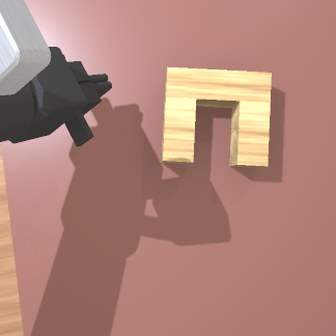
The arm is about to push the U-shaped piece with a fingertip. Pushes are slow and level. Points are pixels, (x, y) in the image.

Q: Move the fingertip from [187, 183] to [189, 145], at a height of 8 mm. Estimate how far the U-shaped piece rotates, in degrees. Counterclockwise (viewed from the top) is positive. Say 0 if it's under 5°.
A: -15
